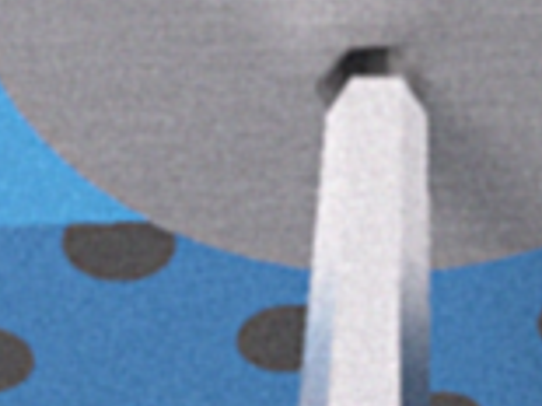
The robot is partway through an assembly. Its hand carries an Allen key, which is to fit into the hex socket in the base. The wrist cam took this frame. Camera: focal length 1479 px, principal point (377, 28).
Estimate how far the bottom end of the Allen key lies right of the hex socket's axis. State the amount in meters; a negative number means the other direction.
0.0000
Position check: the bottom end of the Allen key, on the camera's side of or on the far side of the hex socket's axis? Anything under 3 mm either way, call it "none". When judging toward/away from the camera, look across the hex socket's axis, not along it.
none
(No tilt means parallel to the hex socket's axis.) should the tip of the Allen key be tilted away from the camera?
no
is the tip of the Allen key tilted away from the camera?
yes
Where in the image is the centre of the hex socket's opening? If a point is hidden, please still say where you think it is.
(373, 86)
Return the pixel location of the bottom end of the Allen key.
(377, 112)
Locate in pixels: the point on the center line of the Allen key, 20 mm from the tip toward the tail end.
(372, 229)
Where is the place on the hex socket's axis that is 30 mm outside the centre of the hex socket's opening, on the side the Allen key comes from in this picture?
(403, 309)
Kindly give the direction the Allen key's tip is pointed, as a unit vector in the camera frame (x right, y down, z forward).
[0.02, -0.47, 0.88]
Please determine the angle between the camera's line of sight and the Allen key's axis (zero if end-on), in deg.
31.4
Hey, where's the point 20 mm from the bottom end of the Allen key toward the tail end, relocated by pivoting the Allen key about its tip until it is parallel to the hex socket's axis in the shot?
(396, 259)
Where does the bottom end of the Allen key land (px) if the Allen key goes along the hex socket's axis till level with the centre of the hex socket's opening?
(373, 86)
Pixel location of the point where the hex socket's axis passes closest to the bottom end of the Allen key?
(377, 113)
